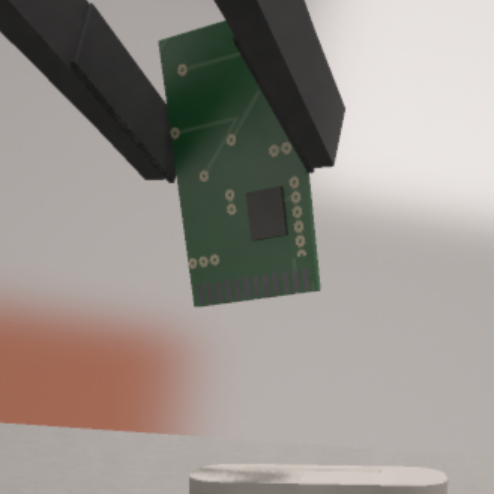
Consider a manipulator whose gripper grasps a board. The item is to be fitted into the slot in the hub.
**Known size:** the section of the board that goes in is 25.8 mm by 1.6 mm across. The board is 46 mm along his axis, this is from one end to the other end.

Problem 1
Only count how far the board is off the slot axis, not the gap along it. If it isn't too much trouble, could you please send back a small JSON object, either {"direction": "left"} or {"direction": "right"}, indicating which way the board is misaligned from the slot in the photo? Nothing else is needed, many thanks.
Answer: {"direction": "left"}
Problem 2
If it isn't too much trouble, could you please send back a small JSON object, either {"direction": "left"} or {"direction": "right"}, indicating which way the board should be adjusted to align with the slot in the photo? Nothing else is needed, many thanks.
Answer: {"direction": "right"}
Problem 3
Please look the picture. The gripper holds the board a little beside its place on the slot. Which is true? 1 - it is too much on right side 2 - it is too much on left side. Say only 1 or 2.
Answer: 2
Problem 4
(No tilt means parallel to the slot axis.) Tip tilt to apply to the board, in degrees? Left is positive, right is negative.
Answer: +6.2°
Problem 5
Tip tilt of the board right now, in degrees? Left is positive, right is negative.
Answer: -6.2°
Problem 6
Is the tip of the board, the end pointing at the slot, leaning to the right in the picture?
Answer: Yes
